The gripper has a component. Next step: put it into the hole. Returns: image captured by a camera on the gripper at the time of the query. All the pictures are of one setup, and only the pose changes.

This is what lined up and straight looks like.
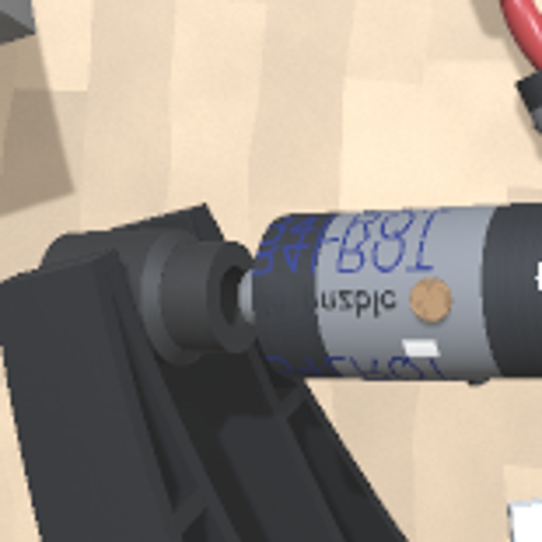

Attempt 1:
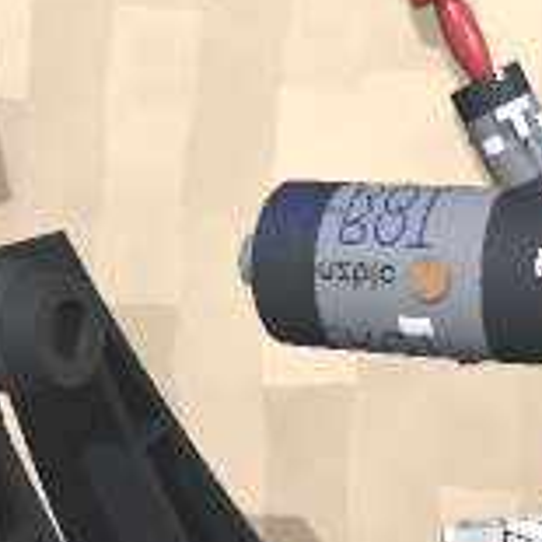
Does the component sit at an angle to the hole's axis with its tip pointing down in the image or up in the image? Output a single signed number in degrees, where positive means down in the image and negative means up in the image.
-4
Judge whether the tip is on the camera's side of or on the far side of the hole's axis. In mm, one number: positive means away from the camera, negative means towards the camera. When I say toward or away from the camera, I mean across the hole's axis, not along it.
9.3
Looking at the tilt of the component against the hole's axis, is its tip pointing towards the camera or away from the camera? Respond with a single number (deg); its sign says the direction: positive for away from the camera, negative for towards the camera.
-1
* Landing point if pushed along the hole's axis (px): (125, 259)

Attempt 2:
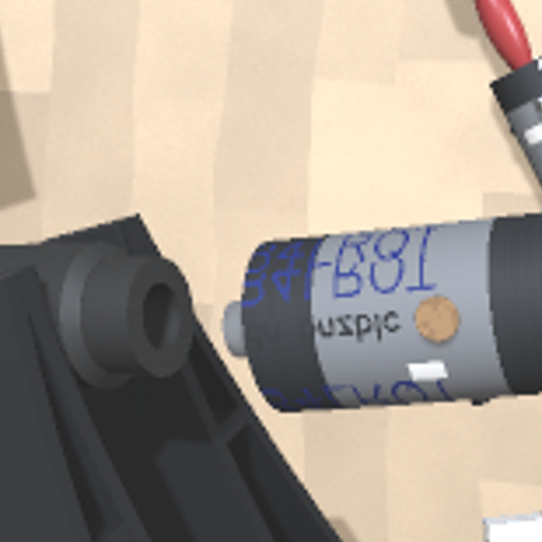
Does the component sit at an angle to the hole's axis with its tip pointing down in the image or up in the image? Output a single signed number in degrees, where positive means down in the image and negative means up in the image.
4
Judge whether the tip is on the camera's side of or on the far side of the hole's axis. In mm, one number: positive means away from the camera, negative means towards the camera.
4.8
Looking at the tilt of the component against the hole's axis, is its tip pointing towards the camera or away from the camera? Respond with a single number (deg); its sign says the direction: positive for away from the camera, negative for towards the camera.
-6
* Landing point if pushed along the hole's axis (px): (189, 329)

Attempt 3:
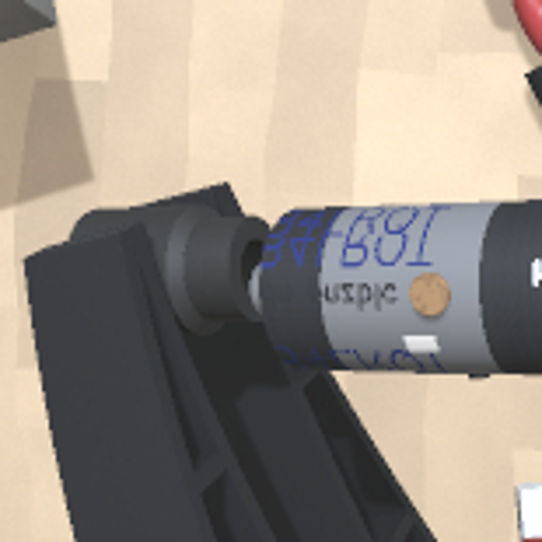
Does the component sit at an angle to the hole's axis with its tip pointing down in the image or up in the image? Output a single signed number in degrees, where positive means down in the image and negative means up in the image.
-1
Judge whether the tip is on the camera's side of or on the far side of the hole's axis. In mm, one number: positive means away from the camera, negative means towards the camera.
-2.9
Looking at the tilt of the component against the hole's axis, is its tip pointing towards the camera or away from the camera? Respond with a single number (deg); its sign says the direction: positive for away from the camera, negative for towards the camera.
3
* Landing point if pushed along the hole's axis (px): (243, 288)
